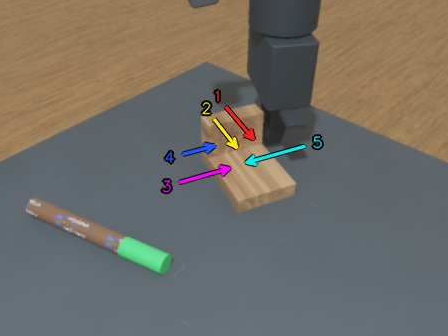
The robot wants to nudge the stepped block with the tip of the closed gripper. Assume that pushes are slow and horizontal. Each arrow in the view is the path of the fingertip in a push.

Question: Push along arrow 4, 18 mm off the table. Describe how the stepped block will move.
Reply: It slides, and turns clockwise by about 15° (seen from above).
